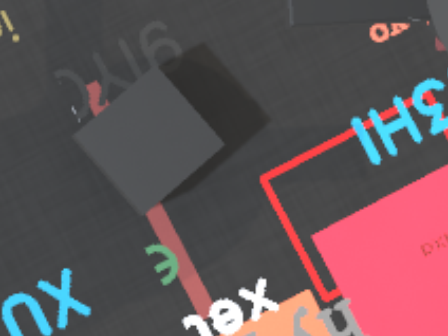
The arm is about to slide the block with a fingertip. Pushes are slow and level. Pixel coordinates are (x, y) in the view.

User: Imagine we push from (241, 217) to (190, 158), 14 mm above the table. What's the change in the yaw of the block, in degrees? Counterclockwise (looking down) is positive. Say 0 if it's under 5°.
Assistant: 11
